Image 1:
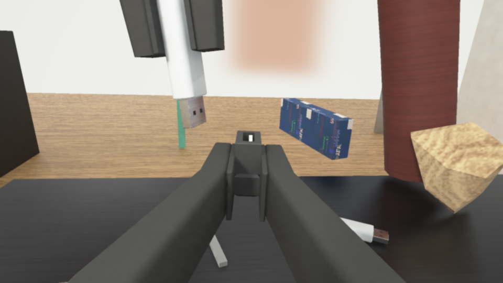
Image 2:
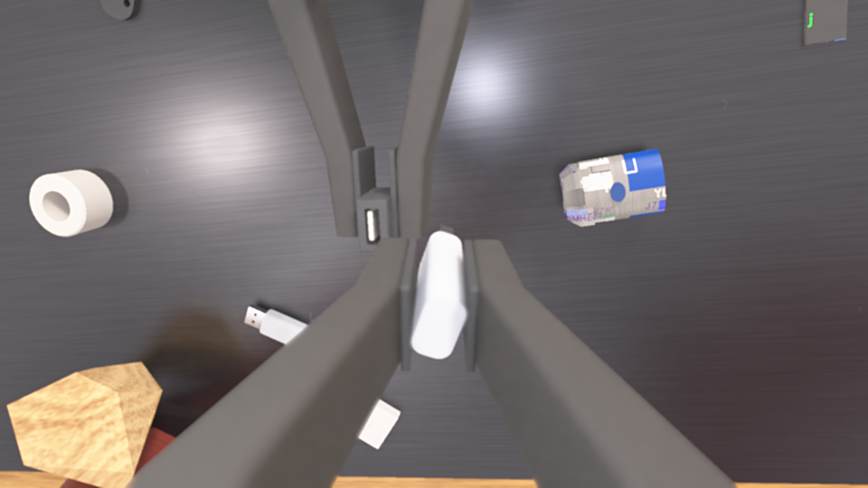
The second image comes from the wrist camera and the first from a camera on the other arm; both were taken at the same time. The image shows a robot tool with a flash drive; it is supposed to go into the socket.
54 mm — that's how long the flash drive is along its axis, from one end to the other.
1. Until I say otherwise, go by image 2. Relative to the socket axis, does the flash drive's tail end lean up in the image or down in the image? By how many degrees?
Down, 3°
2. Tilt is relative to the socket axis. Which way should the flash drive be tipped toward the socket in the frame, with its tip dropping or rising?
dropping
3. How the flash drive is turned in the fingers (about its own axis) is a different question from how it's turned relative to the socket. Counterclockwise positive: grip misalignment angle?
-18°
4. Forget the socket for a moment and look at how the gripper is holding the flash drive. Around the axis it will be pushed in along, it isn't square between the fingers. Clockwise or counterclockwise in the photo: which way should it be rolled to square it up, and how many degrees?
counterclockwise, 18 degrees
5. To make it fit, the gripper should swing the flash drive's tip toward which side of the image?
Right
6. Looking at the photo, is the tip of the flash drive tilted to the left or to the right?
To the left.
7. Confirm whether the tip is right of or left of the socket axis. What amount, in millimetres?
Right, 23.0 mm
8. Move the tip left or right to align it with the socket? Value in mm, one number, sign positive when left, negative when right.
23.0
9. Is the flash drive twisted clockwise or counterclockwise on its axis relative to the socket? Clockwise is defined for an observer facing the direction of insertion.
Clockwise
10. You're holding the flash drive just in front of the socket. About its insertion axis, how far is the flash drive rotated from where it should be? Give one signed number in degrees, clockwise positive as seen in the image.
+21°
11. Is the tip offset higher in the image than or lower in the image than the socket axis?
Lower
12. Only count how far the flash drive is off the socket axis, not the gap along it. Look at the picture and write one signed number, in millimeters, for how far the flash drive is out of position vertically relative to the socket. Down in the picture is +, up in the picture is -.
+3.4 mm
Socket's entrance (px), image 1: (248, 136)
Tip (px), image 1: (195, 125)
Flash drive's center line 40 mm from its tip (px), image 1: (179, 25)
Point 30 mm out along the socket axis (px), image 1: (251, 62)
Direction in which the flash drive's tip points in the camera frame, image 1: [0.10, 0.96, 0.25]
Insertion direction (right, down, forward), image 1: [-0.04, 0.95, 0.31]
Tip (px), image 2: (440, 242)
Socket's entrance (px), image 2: (372, 226)
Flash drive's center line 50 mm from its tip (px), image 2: (438, 319)
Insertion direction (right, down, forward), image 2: [0.16, -0.29, 0.94]
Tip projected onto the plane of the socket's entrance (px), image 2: (441, 240)
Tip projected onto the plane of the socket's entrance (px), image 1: (195, 131)
